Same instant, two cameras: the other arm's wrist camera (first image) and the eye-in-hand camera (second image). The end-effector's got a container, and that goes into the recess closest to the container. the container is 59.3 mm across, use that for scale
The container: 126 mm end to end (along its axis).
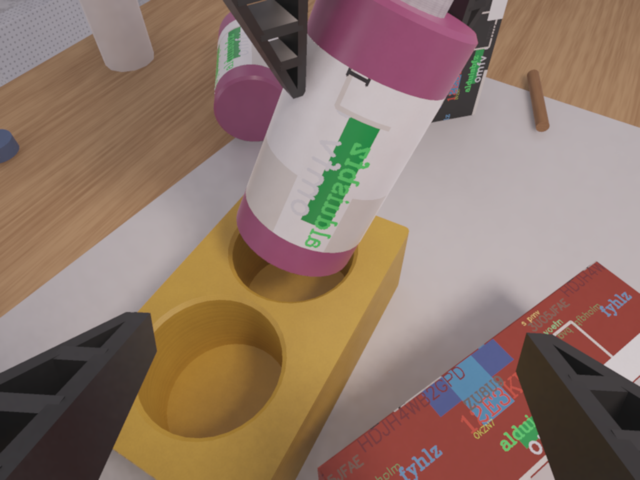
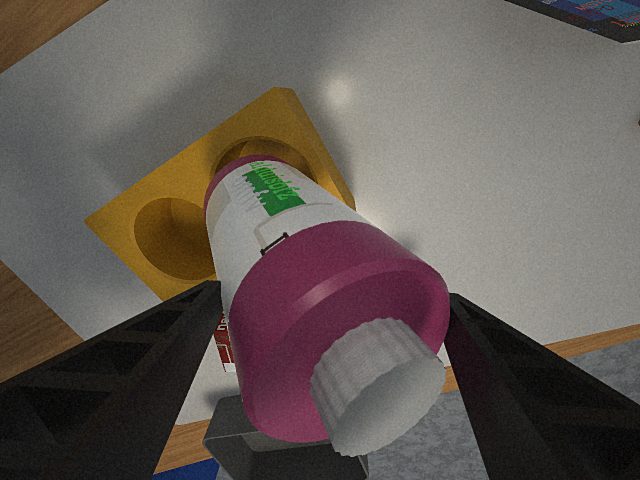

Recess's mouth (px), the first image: (293, 247)
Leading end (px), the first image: (293, 235)
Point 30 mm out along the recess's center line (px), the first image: (288, 207)
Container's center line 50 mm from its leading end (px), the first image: (334, 150)
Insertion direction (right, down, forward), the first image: [0.02, 0.63, 0.78]
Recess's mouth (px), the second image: (264, 194)
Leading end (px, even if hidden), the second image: (258, 206)
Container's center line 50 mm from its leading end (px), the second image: (285, 246)
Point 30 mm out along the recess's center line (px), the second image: (250, 212)
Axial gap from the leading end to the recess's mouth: 13 mm
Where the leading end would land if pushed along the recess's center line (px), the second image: (263, 198)
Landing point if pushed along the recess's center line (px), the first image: (295, 251)

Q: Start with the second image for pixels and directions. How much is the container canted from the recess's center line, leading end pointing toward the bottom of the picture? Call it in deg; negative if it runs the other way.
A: -1

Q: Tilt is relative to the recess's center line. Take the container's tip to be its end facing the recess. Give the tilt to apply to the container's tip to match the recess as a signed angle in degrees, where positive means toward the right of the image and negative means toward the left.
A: +27°

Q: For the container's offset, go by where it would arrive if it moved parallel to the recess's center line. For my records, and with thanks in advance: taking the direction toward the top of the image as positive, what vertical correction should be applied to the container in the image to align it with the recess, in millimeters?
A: +3 mm

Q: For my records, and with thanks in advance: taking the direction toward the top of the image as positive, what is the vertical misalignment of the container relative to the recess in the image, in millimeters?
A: -3 mm

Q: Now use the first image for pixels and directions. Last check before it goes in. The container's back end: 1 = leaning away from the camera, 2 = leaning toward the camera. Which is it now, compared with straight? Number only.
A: 1

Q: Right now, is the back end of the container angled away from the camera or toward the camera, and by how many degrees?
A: Away from the camera, 10 degrees

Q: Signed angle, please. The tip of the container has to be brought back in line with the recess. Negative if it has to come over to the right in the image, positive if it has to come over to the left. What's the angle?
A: -25°
